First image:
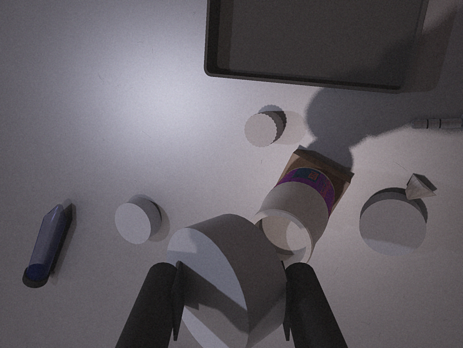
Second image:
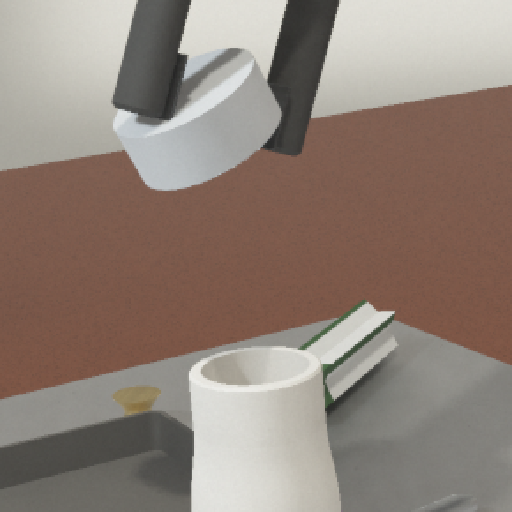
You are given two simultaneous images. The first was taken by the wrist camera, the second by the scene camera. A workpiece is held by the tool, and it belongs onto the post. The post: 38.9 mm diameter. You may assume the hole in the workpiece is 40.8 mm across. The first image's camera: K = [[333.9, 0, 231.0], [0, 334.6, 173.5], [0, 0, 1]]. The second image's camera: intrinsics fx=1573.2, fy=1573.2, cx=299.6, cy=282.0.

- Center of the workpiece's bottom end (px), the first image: (241, 272)
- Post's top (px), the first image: (277, 242)
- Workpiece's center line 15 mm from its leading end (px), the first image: (209, 288)
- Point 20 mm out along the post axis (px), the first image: (267, 259)
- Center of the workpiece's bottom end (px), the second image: (211, 144)
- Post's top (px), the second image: (255, 366)
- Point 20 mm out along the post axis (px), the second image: (250, 300)
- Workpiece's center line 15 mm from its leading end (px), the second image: (188, 101)
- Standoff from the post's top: 63.1 mm
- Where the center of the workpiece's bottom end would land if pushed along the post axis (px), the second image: (228, 351)
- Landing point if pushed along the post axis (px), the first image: (282, 212)

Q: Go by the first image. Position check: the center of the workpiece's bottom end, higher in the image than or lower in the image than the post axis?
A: Higher

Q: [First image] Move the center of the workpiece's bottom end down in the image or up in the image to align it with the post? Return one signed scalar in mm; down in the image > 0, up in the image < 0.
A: 18.3

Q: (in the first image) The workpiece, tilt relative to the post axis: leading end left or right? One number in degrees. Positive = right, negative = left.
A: 26

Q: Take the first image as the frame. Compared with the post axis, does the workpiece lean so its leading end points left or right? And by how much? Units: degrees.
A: Right, 26°

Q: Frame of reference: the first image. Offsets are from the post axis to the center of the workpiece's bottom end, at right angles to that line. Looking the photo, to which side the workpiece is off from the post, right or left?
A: Right

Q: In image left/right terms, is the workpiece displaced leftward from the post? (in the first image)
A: No

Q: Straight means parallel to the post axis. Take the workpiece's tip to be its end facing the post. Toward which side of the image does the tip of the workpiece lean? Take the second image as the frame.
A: Right

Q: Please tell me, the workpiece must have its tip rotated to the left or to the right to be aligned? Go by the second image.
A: To the left.
